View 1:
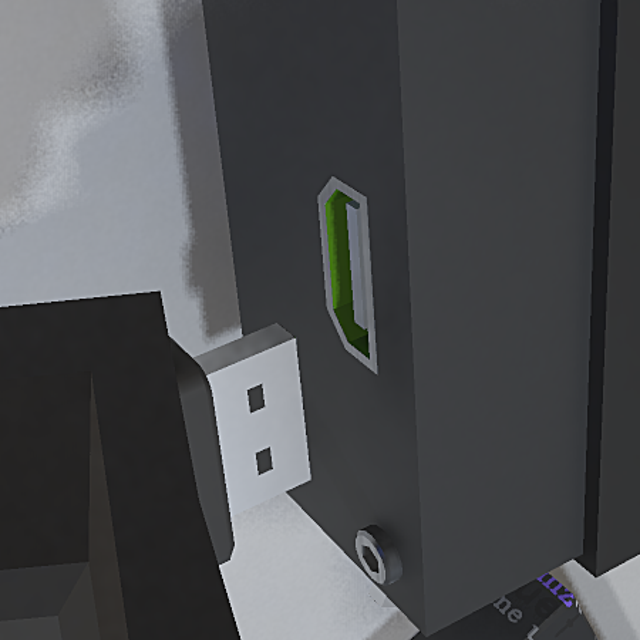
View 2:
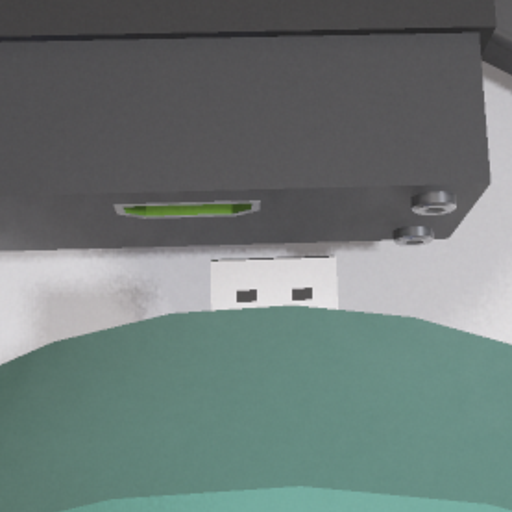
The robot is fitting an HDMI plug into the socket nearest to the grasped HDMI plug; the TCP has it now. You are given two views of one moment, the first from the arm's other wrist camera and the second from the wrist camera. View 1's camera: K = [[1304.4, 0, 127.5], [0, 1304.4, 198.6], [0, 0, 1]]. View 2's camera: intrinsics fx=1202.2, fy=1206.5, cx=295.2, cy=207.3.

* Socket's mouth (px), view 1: x=347, y=270
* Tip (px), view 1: x=290, y=396
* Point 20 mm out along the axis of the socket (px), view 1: x=122, y=362
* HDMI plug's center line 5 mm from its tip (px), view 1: x=237, y=419
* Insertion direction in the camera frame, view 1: [0.89, -0.32, 0.33]
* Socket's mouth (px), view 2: x=188, y=209
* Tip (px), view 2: x=273, y=261
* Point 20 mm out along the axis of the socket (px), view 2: x=191, y=386
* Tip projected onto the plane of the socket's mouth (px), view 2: x=271, y=207
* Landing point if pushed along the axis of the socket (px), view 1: x=354, y=368
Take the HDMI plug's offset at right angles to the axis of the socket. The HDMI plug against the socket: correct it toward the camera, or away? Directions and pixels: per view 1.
toward the camera
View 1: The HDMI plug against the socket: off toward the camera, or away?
away
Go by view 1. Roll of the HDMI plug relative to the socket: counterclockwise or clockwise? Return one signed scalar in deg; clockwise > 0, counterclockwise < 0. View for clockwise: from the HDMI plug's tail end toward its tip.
-1.1
